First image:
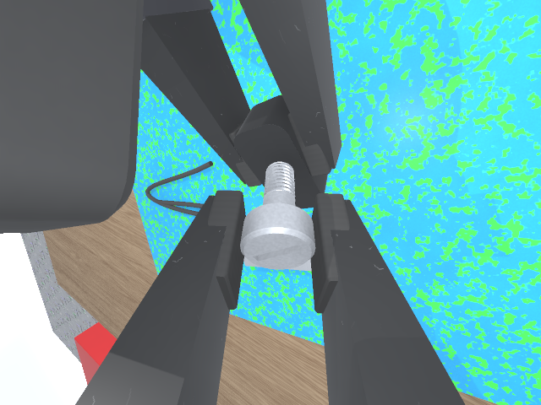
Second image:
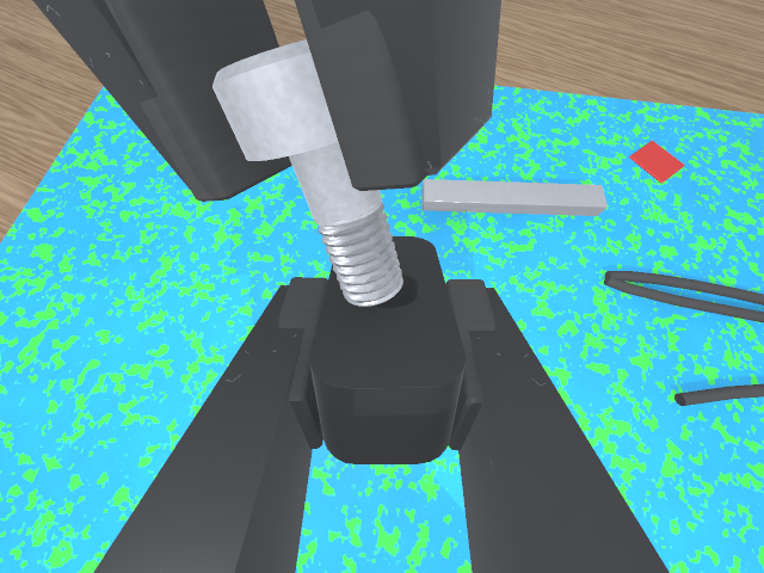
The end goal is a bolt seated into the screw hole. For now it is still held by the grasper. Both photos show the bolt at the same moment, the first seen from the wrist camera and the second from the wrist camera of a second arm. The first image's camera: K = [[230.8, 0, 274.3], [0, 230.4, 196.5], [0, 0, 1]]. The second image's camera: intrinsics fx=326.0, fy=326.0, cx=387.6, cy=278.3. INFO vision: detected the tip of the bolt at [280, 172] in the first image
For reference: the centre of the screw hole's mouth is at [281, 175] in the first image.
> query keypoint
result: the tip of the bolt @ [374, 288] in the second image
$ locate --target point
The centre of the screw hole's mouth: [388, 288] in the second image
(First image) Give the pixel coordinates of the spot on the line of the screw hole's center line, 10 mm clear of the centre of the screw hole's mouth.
[274, 196]
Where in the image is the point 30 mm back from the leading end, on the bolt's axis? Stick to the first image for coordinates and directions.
[277, 246]
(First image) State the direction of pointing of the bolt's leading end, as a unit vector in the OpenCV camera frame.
[0.04, -0.71, 0.70]
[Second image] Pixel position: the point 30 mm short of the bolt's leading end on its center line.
[302, 72]
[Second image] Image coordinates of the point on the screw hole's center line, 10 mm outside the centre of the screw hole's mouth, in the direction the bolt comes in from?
[388, 235]
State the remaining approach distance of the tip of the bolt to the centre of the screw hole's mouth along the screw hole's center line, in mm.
2.6 mm
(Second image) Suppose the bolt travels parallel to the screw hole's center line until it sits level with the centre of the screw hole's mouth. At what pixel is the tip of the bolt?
[374, 301]
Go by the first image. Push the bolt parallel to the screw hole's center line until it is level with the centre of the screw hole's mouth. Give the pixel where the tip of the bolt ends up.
[281, 167]
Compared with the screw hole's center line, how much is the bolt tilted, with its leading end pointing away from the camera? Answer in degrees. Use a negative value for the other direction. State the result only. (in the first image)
+9
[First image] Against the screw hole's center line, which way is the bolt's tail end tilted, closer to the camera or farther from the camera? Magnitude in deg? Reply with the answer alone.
Closer, 9 degrees
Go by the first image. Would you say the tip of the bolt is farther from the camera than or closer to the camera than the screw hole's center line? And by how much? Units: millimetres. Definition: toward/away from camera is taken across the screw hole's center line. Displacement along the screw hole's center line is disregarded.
Closer, 4.3 mm
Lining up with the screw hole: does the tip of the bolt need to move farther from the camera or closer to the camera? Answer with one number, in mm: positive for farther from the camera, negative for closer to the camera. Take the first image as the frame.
+4.3
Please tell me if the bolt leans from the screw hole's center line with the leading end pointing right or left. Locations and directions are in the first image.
Left
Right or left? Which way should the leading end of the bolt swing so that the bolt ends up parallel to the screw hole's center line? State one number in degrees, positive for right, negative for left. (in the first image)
+11
